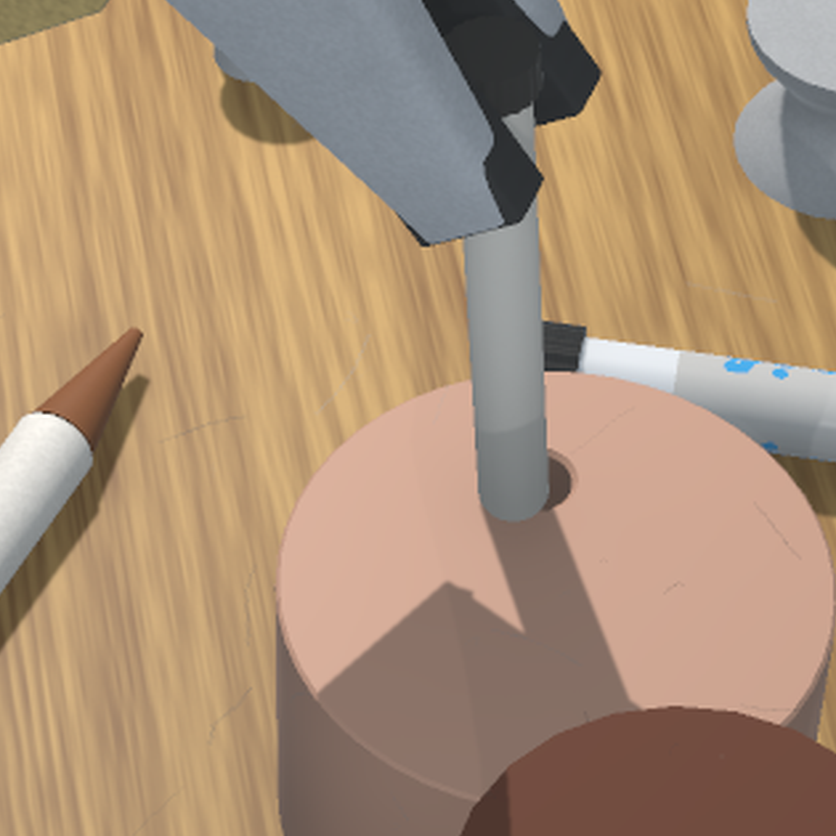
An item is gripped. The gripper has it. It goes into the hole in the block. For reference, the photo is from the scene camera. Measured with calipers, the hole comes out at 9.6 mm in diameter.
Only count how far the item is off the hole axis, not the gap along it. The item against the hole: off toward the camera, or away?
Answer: toward the camera
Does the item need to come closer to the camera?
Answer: No.
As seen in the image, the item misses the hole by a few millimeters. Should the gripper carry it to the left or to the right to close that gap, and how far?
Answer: To the right, 2.6 mm
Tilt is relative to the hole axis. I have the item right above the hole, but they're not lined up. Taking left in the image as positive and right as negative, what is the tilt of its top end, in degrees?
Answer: 4.2°
